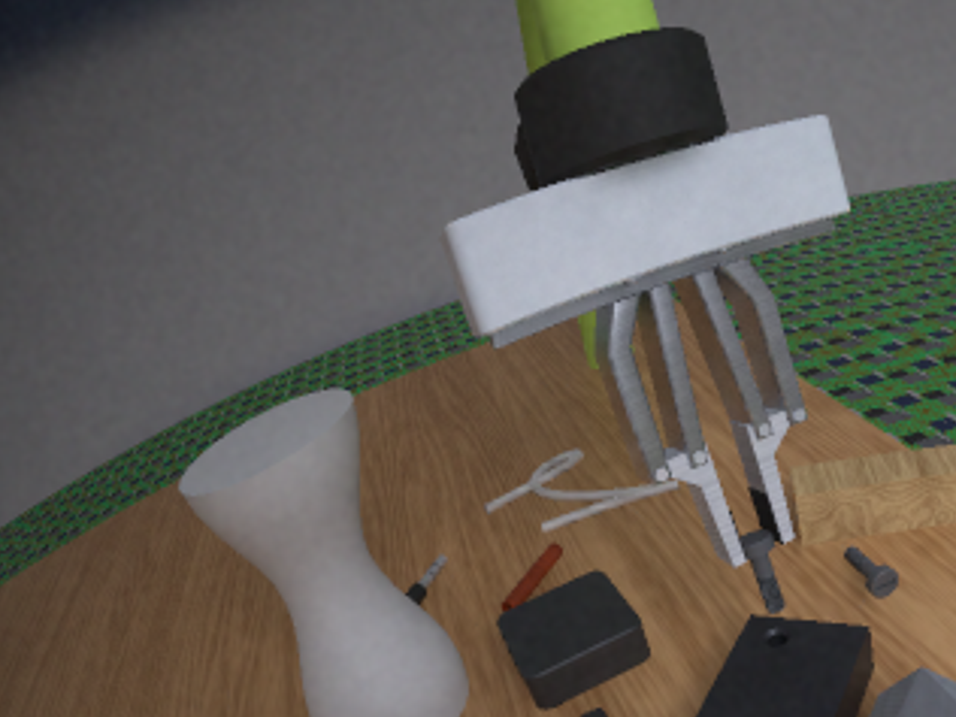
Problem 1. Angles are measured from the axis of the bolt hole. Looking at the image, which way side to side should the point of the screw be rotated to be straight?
Left
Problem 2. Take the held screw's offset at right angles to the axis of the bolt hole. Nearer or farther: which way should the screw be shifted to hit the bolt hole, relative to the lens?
Nearer
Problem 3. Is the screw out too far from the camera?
Yes
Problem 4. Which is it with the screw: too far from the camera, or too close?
Too far from the camera, 4.9 mm.
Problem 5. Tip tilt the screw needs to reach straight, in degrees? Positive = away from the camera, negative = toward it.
+11.2°
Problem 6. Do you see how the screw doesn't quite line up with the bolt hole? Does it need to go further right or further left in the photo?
It needs to go further left.
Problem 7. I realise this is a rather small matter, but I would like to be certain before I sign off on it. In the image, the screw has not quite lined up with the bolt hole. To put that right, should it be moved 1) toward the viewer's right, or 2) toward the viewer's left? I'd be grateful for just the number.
2
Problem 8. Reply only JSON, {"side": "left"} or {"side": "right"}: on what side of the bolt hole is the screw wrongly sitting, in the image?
{"side": "right"}
